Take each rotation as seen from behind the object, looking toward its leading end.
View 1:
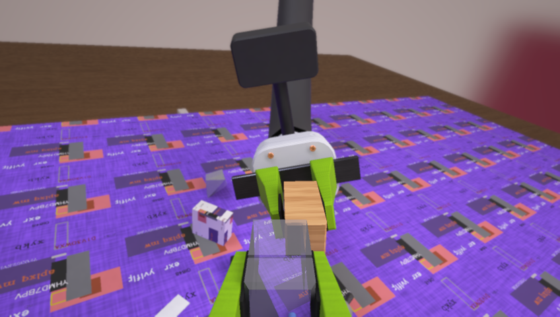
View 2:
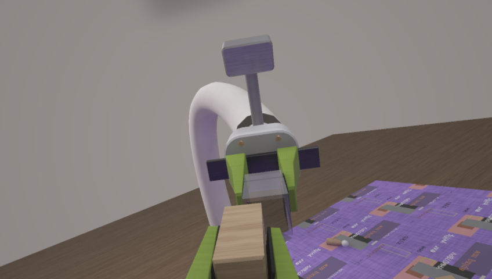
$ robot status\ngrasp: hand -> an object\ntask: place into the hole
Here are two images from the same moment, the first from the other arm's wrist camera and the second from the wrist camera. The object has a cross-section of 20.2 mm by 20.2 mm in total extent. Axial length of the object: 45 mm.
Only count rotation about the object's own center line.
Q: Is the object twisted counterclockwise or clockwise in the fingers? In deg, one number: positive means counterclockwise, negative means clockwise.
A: 9
